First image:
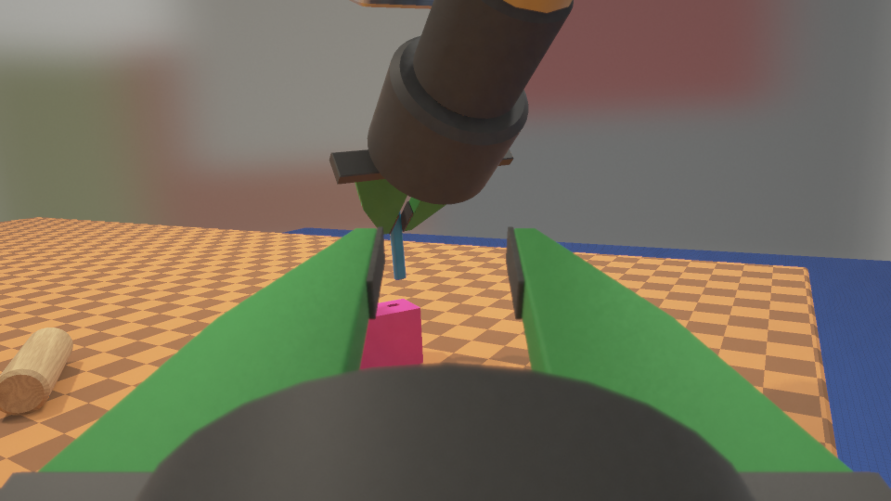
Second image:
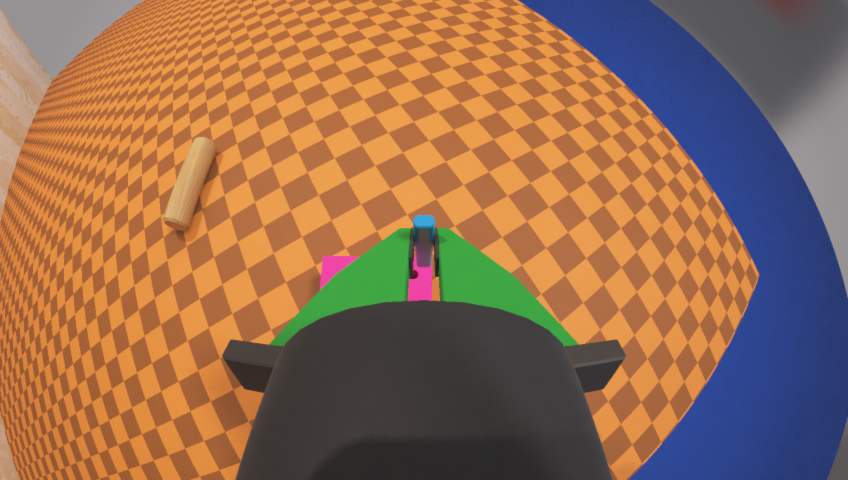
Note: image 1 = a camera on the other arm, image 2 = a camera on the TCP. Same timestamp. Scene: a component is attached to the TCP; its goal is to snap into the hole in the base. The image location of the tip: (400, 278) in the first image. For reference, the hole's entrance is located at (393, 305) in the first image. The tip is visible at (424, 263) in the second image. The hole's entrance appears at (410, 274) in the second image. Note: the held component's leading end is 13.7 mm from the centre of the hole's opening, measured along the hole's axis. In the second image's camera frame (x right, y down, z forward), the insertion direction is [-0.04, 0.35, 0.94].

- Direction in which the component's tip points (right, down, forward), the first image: [0.07, 0.97, 0.21]
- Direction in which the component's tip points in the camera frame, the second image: [0.00, 0.35, 0.94]
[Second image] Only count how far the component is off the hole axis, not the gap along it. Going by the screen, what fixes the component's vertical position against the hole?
Bring it lower
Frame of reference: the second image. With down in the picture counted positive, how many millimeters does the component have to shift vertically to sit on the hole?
1.9 mm
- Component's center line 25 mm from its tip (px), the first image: (396, 234)
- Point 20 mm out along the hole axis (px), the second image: (410, 263)
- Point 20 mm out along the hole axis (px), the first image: (391, 270)
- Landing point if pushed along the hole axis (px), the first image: (401, 302)
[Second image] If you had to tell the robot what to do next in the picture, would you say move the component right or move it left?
I'd say move it left.
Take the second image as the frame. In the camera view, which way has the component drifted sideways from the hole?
To the right
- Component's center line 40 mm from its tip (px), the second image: (424, 229)
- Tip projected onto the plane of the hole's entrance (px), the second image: (423, 270)
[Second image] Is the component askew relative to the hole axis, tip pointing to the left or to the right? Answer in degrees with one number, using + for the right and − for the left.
2
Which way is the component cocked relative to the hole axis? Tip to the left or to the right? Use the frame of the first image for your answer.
Right
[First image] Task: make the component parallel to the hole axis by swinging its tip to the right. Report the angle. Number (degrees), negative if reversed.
-2
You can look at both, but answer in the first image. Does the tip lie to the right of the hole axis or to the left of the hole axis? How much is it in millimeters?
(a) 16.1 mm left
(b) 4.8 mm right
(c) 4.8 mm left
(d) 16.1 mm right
b
